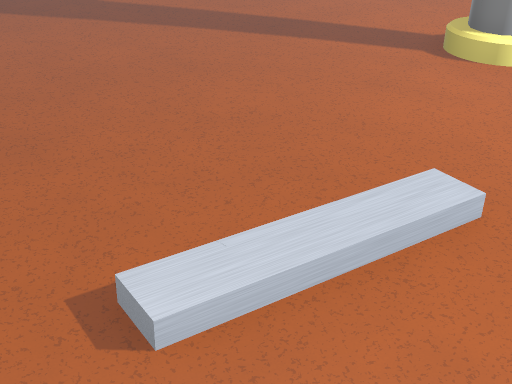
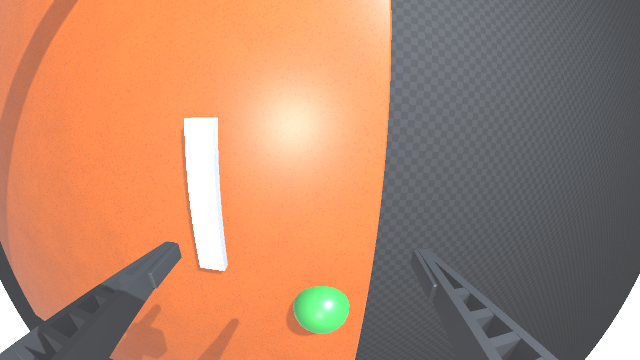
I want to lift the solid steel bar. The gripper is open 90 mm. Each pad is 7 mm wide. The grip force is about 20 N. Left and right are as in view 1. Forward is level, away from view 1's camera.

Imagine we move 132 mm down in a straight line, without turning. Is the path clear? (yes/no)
yes
